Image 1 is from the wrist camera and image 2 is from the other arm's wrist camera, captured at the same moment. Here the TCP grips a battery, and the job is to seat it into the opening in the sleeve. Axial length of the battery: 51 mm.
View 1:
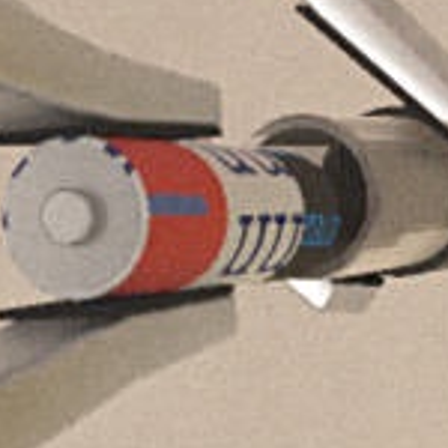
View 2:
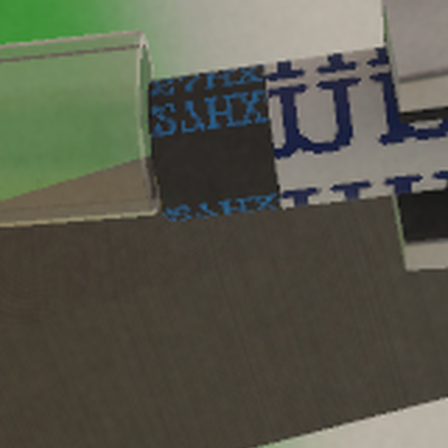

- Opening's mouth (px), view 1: [301, 198]
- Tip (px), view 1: [279, 216]
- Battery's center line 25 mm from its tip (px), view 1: [188, 216]
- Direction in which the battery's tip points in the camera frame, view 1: [0.41, -0.06, 0.91]
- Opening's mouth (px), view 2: [150, 122]
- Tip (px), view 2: [156, 152]
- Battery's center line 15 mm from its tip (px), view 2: [310, 131]
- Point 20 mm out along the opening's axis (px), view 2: [356, 103]
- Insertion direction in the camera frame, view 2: [-0.96, 0.07, 0.26]
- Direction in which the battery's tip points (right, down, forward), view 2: [-0.96, 0.12, 0.26]
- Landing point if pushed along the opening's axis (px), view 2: [152, 152]
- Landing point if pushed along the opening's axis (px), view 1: [281, 215]
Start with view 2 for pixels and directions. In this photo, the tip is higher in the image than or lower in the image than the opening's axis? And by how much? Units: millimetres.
3.0 mm lower
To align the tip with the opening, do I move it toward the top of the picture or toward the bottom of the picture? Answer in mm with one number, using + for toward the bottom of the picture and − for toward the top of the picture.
-3.0
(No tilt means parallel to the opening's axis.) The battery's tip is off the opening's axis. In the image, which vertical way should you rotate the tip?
Up
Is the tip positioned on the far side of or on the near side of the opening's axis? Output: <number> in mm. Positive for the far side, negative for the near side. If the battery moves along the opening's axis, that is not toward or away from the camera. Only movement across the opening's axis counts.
-0.7
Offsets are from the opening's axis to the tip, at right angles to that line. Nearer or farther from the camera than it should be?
nearer
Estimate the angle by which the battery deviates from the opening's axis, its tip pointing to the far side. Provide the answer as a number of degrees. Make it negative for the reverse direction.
0
